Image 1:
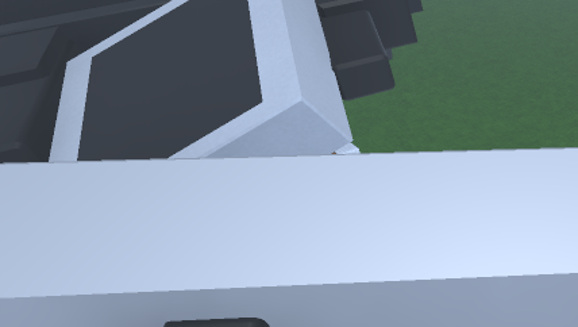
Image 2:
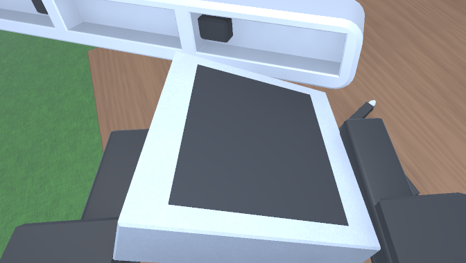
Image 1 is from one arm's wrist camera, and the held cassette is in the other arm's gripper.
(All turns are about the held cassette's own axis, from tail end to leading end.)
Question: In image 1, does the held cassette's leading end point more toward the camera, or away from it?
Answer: toward
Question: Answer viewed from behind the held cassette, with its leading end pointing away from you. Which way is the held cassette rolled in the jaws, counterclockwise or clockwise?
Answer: clockwise
